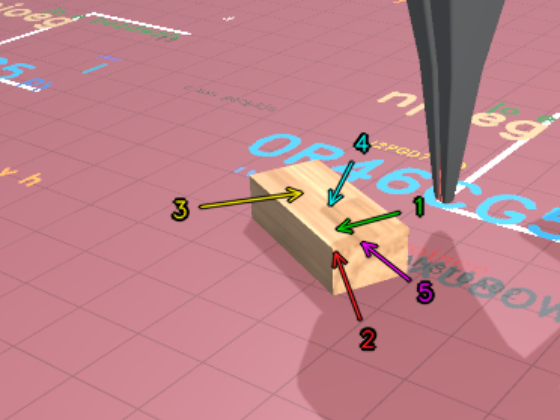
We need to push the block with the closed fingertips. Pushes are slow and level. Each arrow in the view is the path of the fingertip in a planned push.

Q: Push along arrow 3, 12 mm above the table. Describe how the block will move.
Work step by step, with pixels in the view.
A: The push goes from (200, 207) to (300, 193).
In the view, it goes mostly right.
The center of mass is at (324, 222). Projected to the push's height, it's at (324, 217).
The push's line passes above the center of mass.
Pushing right, above the center of mass, turns it clockwise.
Answer: It slides, and turns clockwise by about 25° (seen from above).
